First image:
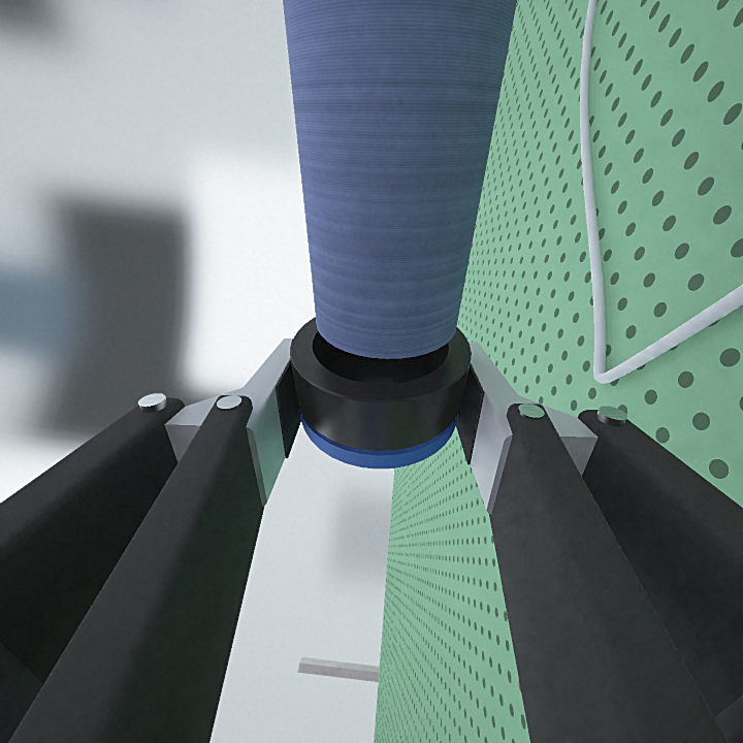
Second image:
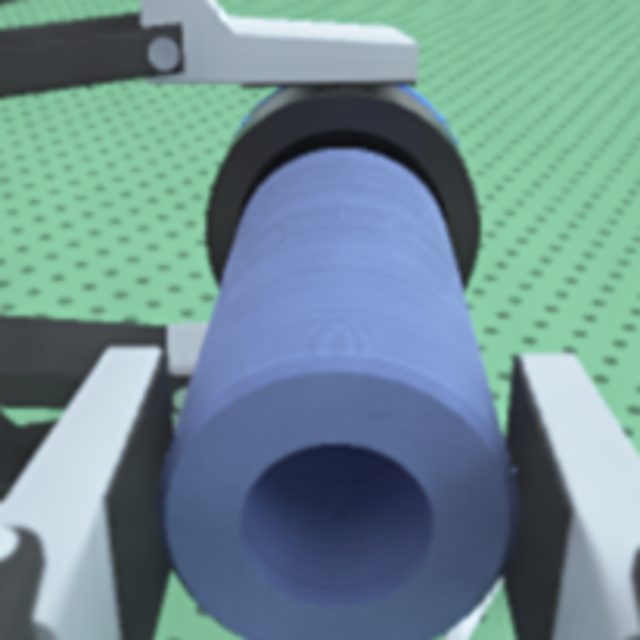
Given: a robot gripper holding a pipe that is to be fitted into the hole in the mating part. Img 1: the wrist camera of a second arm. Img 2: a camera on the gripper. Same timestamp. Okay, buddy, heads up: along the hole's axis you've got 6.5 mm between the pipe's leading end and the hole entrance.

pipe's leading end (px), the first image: (386, 318)
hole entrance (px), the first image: (380, 341)
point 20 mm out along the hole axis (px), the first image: (382, 264)
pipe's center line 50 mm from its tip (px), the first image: (397, 33)
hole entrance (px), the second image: (342, 238)
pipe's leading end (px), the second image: (341, 258)
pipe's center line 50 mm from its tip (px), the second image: (339, 393)
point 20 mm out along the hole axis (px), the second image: (341, 278)
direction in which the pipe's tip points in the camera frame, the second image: [0.03, -0.50, 0.86]
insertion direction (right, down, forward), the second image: [0.03, -0.50, 0.86]
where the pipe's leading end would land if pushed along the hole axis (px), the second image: (341, 246)
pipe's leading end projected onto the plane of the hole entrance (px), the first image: (385, 341)
